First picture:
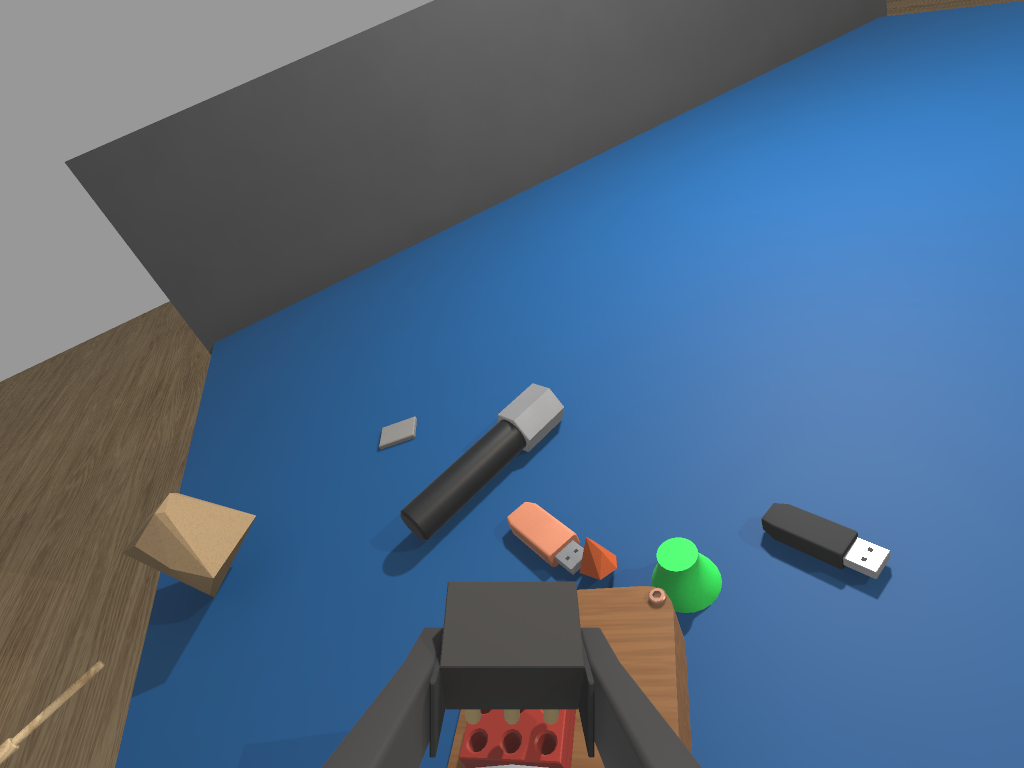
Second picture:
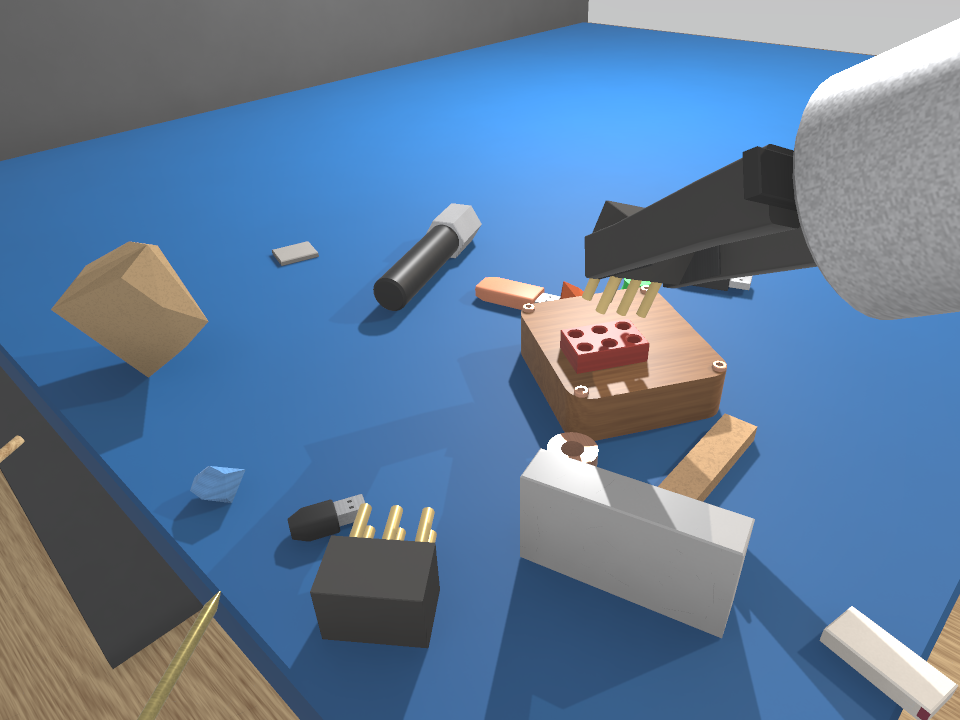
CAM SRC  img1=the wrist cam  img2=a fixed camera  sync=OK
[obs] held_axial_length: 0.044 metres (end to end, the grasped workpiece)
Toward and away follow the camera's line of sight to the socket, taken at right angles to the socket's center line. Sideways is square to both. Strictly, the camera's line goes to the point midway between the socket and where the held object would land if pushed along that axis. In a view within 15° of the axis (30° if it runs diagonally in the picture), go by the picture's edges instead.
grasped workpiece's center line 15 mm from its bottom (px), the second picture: [627, 277]

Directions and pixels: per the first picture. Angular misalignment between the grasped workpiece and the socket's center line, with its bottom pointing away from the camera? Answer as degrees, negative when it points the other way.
15

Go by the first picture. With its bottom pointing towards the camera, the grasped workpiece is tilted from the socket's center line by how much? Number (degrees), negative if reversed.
-15
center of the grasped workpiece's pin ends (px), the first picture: [512, 696]

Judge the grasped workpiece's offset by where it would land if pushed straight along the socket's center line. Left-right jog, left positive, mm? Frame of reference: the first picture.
4.1 mm

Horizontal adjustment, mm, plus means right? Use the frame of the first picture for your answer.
-4.1 mm

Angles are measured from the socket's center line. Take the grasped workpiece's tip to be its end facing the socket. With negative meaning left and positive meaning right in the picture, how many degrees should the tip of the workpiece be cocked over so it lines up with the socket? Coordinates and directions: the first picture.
14°
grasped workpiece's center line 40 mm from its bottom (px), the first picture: [512, 629]
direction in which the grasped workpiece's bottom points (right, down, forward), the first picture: [0.00, 0.79, 0.62]

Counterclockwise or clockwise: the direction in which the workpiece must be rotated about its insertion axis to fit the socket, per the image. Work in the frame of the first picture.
clockwise
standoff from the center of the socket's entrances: 1.41 cm
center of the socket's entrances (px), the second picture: [604, 336]
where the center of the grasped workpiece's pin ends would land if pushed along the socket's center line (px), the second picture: [611, 332]
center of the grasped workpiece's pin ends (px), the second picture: [613, 306]
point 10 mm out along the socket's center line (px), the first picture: [503, 707]
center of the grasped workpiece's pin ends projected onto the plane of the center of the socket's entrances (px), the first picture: [526, 717]
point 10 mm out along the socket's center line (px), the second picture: [605, 317]
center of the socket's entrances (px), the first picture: [513, 722]

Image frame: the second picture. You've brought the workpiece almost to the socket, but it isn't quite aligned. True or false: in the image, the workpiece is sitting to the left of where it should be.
False

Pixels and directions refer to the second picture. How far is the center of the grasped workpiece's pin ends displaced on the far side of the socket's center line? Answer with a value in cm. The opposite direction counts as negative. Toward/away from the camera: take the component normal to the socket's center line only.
0.32

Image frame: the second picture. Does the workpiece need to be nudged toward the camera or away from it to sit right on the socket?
Toward it
